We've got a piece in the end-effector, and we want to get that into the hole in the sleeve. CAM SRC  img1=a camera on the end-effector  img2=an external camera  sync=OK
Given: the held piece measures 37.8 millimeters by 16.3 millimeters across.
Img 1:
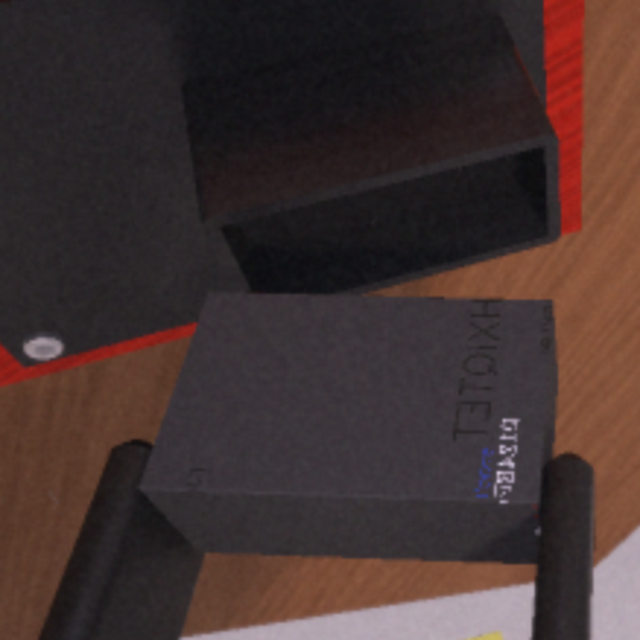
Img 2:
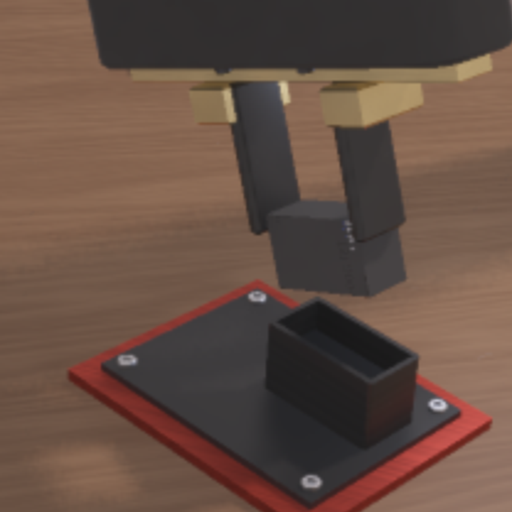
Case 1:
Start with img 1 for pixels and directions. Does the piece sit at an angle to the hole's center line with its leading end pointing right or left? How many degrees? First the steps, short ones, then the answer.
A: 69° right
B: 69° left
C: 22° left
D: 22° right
Leading end at (393, 336)
20 mm back along its center line: (361, 497)
If it were straight, that would be at (435, 490)
The difference has a component of 73.7 px left
At about 9.98 px/mm, that's 73.7 / 9.98 = 7.4 mm
Its rear end leans asin(7.4 / 20) = 22° that way, so its leading end points right
Answer: D

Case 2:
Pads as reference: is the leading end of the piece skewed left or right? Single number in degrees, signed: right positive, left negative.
0

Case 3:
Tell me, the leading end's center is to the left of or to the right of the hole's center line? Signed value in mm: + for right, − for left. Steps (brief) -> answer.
Leading end at (393, 336), hole at (399, 231)
Gap along the axis ≈ 16.6 mm
Pushed straight in, it lands at (363, 230)
Its miss has a component of 33.7 px left
Scale that way ≈ 8.03 px/mm
Offset = 33.7 / 8.03 = 4.2 mm
Answer: -4.2

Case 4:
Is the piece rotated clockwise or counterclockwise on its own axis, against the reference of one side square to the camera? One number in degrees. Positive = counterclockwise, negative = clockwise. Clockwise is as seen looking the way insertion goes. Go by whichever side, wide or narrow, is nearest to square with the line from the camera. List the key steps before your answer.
Across its leading end, its midline runs from (232, 332) to (556, 340)
Square to the camera, that would run from (224, 306) to (551, 364)
So it's rolled about 16° counterclockwise
Answer: 16

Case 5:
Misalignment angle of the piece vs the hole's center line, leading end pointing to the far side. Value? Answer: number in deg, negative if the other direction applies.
2

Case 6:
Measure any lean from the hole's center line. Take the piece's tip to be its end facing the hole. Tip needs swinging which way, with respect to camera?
Toward the camera.
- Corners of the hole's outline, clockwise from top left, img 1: (219, 227), (545, 145), (548, 236), (262, 313)
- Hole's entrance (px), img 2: (343, 338)
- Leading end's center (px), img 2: (342, 284)
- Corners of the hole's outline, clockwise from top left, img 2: (275, 321), (318, 300), (412, 355), (371, 379)
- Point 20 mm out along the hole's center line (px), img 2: (349, 282)
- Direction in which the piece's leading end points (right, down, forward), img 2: [0.14, 0.96, 0.22]
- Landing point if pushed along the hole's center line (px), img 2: (338, 330)

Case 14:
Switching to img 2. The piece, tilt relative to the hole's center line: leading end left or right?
Right

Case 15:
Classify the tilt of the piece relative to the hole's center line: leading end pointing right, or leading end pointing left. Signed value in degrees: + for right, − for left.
15

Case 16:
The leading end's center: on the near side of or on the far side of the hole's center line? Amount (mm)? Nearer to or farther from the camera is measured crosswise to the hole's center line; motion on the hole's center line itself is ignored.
Far side, 4.3 mm
